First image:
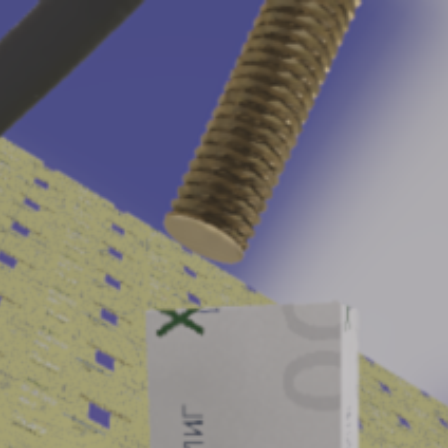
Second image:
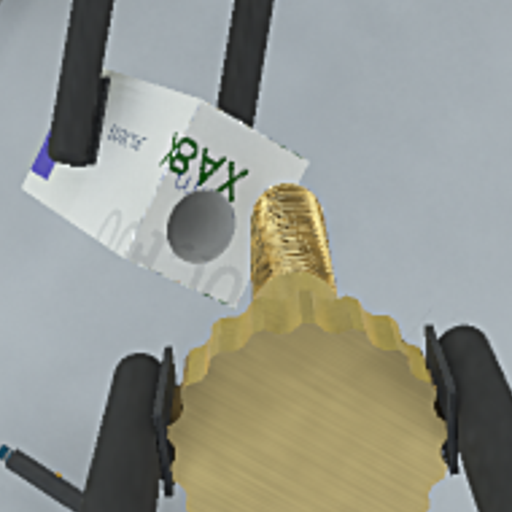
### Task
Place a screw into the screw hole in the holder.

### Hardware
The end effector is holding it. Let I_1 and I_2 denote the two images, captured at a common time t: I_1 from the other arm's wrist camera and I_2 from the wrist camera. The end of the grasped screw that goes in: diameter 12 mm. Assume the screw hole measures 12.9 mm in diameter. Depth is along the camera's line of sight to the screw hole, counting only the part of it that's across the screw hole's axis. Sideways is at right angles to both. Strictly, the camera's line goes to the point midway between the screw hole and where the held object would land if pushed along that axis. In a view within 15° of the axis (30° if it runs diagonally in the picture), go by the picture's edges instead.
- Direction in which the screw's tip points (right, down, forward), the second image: [0.03, -0.40, 0.92]
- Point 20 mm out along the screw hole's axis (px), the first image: (273, 161)
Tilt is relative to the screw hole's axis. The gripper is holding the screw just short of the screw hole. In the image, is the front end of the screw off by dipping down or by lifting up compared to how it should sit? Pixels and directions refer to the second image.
up
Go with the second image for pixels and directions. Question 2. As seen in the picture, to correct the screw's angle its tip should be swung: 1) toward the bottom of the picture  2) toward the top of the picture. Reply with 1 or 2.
1
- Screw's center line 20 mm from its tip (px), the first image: (263, 107)
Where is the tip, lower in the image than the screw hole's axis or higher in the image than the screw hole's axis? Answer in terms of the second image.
Higher
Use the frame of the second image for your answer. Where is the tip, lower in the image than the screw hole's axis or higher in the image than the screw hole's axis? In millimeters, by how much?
8 mm higher
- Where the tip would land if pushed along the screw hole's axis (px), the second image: (260, 204)
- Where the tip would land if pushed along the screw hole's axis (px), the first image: (204, 311)
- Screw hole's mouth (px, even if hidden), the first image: (275, 311)
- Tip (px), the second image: (287, 216)
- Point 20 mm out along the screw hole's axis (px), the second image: (258, 257)
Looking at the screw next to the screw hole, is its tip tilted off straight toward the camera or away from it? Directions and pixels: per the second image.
Its tip is tilted off away from the camera.
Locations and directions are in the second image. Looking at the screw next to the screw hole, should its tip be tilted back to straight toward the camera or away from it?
Its tip should be tilted back toward the camera.
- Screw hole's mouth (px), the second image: (201, 227)
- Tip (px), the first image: (202, 242)
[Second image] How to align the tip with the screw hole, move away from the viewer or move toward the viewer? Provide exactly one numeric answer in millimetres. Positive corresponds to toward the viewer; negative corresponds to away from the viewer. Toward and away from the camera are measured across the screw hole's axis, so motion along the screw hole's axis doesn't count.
9
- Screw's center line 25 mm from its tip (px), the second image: (291, 270)
